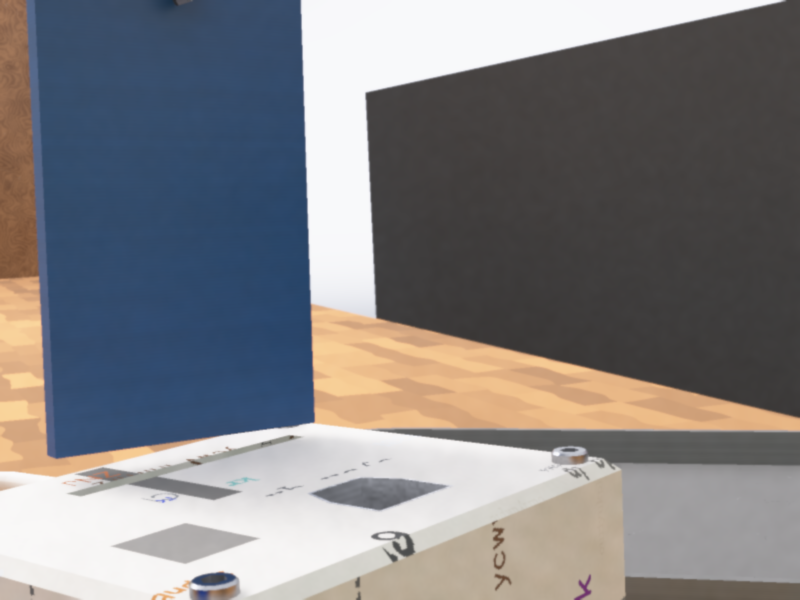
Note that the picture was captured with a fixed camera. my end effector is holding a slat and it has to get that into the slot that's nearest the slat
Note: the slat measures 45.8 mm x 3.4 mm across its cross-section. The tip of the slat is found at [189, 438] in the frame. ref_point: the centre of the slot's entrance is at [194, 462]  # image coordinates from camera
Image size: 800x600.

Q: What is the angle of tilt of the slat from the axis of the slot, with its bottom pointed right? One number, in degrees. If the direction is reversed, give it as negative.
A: -1
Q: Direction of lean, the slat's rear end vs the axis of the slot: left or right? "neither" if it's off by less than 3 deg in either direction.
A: neither
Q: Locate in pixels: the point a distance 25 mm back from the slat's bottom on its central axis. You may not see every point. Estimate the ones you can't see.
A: [183, 283]
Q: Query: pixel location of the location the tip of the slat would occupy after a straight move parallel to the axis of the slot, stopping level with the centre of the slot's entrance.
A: [190, 456]
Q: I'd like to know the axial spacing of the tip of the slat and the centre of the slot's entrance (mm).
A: 3 mm
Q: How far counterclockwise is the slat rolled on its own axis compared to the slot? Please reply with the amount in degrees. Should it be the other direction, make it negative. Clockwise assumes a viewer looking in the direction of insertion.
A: -14
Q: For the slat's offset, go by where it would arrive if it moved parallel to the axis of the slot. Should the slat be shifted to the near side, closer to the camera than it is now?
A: Yes
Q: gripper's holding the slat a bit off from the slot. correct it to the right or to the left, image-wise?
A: to the right
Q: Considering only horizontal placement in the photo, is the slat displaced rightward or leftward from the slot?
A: It's displaced leftward.
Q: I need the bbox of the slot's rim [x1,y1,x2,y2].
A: [65, 434, 304, 496]
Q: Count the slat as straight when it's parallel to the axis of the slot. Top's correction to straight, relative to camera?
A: 2° toward the camera.
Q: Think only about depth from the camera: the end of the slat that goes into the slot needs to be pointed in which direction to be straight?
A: Away from the camera
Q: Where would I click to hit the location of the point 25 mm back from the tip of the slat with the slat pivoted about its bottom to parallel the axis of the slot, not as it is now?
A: [179, 283]
